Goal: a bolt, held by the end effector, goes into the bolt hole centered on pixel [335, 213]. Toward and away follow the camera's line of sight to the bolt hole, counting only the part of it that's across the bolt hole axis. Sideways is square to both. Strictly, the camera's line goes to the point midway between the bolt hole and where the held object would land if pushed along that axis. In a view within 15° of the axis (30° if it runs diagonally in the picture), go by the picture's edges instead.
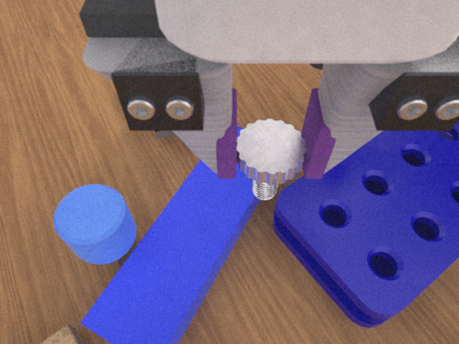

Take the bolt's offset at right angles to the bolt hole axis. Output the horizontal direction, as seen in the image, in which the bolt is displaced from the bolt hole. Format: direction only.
left

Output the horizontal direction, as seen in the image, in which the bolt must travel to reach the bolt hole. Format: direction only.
right

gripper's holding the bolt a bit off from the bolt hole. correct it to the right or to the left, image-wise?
to the right
